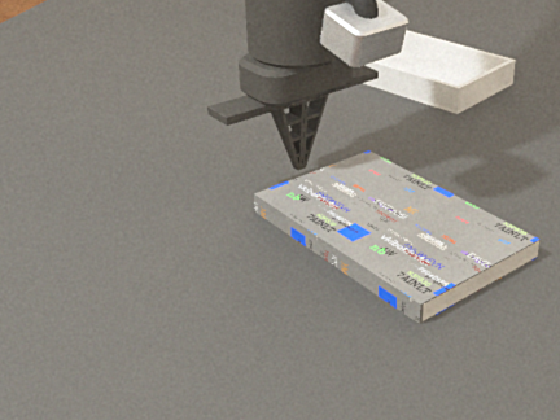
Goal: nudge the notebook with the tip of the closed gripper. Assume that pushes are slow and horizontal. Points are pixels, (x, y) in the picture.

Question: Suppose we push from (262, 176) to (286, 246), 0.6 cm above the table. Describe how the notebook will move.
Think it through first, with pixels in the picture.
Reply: In the picture, it goes mostly down.
The center of mass is at (390, 224).
The push's line passes left of the center of mass.
Pushing down, left of the center of mass, turns it counterclockwise.
Answer: It slides, and turns counterclockwise by about 30° (seen from above).
